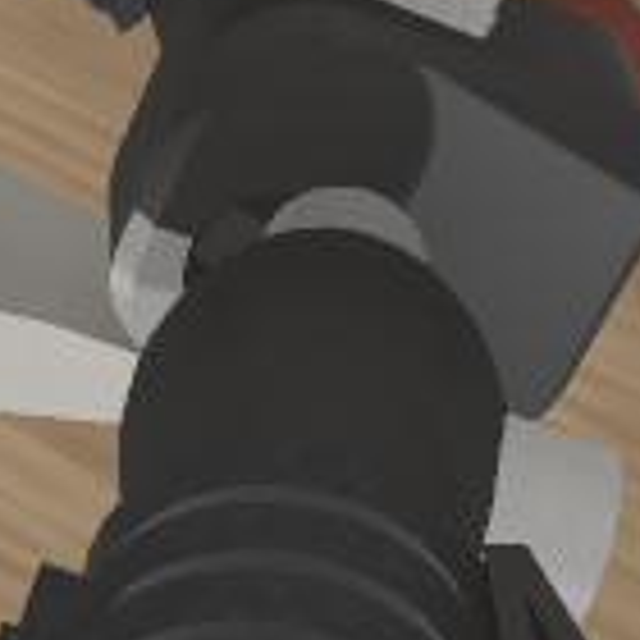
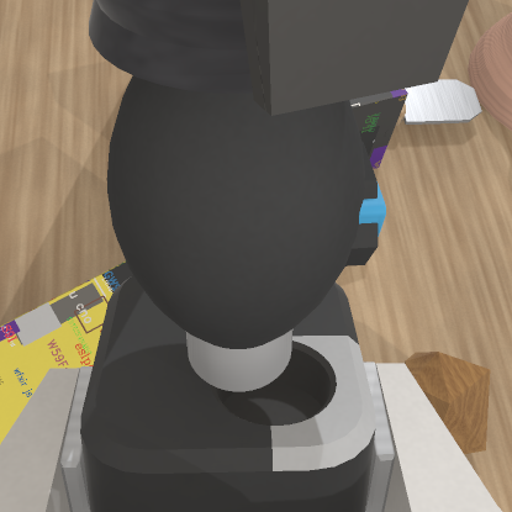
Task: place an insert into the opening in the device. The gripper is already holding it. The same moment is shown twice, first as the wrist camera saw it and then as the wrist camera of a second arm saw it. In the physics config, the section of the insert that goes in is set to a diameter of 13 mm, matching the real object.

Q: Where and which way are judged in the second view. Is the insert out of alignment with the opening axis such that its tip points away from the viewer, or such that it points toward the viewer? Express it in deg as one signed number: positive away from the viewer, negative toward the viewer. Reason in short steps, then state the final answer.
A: Tip at (239,350)
30 mm back along its center line: (236,158)
If it were straight, that would be at (241,130)
The difference has a component of 23.0 px toward the viewer
At about 3.96 px/mm, that's 23.0 / 3.96 = 5.8 mm
Its tail end leans asin(5.8 / 30) = 11° that way, so its tip points away from the viewer
Answer: 11

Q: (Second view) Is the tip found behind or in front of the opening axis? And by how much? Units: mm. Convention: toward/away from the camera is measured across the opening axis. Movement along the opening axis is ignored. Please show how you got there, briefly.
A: The second view: tip at (239,350), opening at (273,378)
The first view: tip at (344,257), opening at (281,274)
Let g be the gap along the axis, d the offset away from the second view's camera, and s the offset to the right in the second view
s ≈ -4.3 mm
In the second view it looks 3.3 mm out along the axis: 0.74 g + 0.67 d + 0.02 s = 3.3
In the first view it looks 5.0 mm across the axis (right is positive): 0.85 d - 0.52 s = 5.0
Solving: g = 1.6 mm, d = 3.3 mm
Answer: behind, 3.3 mm

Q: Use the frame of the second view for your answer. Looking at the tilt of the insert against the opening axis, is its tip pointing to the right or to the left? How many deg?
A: 0°

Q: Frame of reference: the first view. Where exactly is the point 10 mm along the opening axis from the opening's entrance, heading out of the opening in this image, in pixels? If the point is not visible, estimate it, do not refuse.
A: (290,349)

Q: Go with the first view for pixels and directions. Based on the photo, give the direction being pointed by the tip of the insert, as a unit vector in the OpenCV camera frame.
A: [0.12, -0.38, 0.92]

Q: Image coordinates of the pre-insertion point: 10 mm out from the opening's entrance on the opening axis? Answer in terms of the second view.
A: (275,312)

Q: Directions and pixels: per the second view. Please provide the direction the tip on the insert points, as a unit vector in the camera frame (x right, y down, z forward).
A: [-0.01, 0.78, 0.63]

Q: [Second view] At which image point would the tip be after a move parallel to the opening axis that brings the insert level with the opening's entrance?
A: (239,360)

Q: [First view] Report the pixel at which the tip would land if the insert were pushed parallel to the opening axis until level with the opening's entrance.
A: (342,246)

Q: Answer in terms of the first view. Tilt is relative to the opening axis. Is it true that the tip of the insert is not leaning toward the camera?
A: Yes

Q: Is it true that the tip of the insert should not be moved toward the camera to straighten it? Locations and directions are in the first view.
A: No
